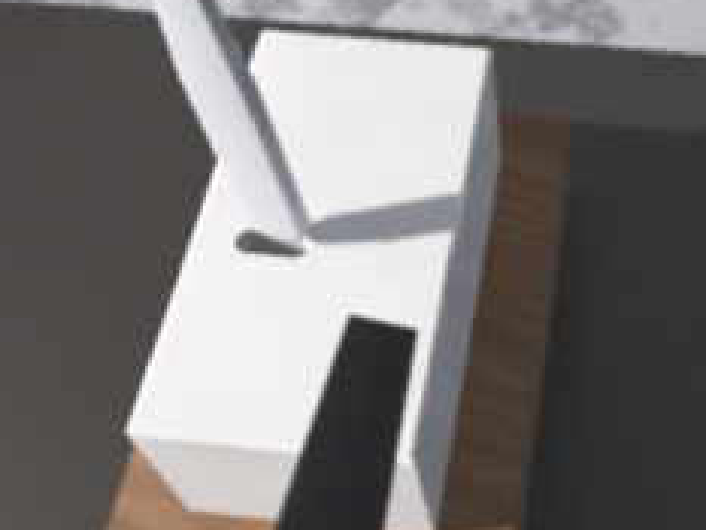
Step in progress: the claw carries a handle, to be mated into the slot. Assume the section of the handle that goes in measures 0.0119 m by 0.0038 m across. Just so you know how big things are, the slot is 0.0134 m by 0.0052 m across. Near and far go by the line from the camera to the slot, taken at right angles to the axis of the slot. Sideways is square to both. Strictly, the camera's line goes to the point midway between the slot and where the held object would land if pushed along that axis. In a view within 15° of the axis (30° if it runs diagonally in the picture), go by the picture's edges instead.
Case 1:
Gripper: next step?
Swing the handle's rear end 4° toward the viewer, pivoting on its bottom. Turn it 11° anticlockwise, as seen from its rear end. Shift the handle 2.6 mm to the left. Then push it straight in.

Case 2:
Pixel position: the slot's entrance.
(272, 243)

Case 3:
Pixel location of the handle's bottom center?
(284, 234)

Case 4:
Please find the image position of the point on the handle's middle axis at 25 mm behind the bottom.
(243, 139)

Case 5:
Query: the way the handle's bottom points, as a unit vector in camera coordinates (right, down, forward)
[0.07, 0.56, 0.82]

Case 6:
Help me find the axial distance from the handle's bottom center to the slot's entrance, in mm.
1.9 mm

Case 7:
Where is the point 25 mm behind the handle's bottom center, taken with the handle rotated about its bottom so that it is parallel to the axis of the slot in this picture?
(251, 145)
